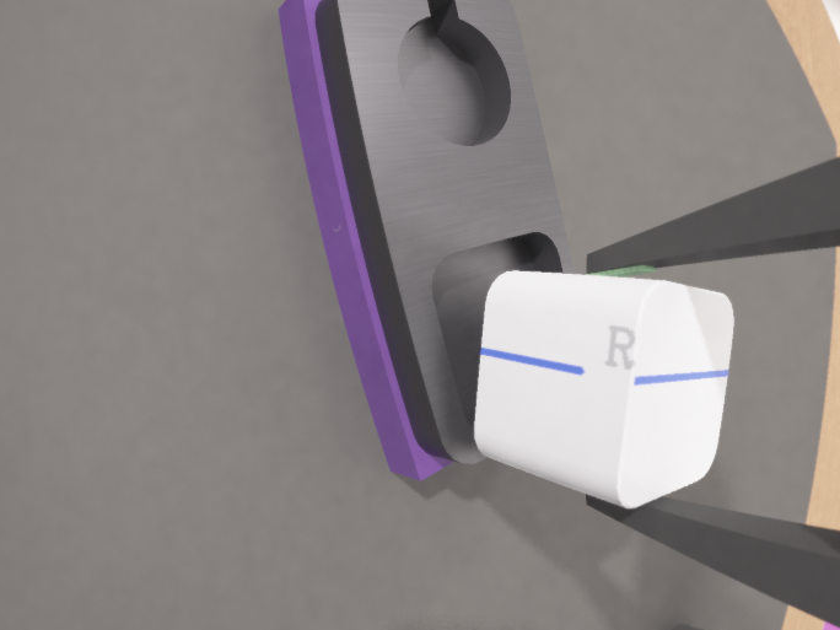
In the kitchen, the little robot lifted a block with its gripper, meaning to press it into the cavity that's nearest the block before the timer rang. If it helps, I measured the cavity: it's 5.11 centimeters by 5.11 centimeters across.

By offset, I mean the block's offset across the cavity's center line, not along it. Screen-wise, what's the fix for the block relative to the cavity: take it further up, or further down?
Take it further up on the screen.
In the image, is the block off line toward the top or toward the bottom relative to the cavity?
Toward the bottom
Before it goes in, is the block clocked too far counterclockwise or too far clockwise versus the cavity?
clockwise
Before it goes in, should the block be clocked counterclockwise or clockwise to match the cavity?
counterclockwise
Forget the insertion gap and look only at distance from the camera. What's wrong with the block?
Too far from the camera.
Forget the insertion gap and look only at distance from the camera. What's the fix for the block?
Move it toward the camera.
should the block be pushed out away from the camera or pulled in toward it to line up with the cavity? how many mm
pulled in toward the camera, 3.3 mm
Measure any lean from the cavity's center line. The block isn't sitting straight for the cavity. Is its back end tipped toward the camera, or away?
Away
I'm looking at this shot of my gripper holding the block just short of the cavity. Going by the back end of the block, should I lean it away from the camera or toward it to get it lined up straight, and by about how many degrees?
Toward the camera, 1.9°
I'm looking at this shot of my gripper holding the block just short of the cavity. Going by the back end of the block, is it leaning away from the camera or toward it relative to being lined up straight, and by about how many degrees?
Away from the camera, 1.9°
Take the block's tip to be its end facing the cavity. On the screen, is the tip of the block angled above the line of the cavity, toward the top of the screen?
Yes
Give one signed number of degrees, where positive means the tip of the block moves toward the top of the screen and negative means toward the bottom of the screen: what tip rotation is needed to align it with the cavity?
-7.5
